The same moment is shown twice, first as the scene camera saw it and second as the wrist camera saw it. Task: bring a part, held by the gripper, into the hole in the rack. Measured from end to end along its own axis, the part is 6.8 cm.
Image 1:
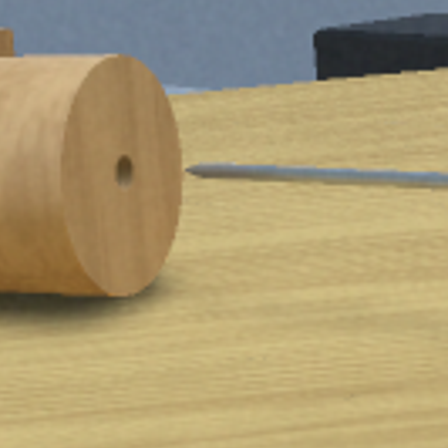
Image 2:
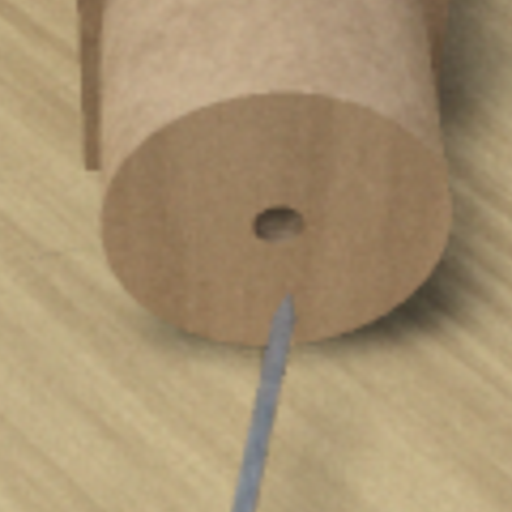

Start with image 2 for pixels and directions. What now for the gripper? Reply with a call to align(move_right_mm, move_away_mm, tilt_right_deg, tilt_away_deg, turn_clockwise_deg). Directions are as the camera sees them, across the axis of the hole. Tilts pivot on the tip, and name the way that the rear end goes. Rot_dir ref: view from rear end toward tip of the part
align(-0.5, 0.3, 12, 1, 0)
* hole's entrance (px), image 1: [124, 172]
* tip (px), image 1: [185, 170]
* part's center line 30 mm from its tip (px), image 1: [383, 178]
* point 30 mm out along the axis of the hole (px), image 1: [344, 174]
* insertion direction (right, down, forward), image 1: [-0.80, 0.08, 0.59]
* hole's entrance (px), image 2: [279, 225]
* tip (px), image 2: [289, 293]
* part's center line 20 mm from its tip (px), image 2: [250, 479]
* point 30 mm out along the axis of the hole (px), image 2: [298, 503]
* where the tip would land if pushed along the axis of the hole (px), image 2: [284, 222]
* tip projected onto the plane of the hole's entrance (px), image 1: [126, 169]
